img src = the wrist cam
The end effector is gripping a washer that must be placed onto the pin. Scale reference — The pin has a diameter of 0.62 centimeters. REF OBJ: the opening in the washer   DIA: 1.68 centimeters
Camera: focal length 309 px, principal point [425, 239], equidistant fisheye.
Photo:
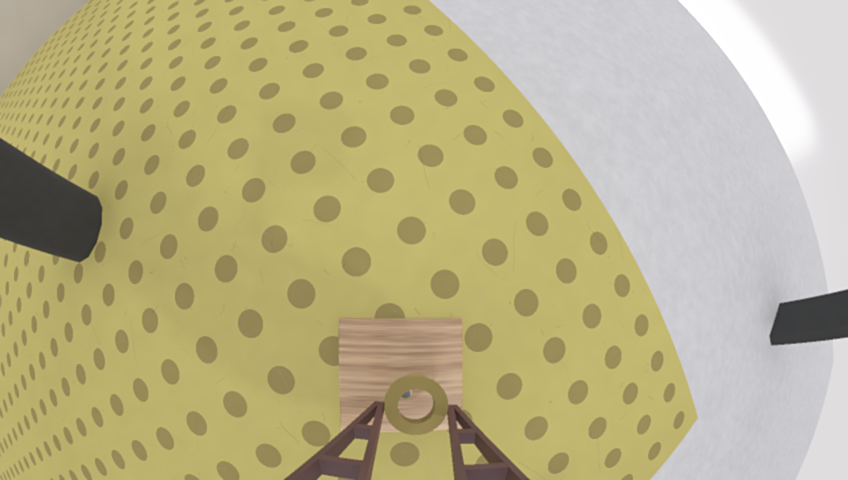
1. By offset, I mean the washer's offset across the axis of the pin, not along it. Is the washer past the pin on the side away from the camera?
Yes
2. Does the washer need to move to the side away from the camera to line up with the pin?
No
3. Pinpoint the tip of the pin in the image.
[405, 393]
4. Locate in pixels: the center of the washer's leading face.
[415, 402]
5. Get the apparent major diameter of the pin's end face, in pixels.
10 px
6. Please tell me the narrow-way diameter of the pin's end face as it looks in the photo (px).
10 px
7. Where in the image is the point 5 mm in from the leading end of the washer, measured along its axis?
[416, 405]
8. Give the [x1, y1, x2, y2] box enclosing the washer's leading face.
[384, 373, 445, 430]
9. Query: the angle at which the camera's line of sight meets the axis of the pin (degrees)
15°
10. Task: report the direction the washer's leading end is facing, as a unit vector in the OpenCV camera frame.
[-0.13, 0.24, 0.96]
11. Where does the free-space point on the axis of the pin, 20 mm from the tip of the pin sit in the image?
[408, 405]
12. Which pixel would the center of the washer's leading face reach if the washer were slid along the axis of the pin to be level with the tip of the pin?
[415, 402]
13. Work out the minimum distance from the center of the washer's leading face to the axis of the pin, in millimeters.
6.3 mm
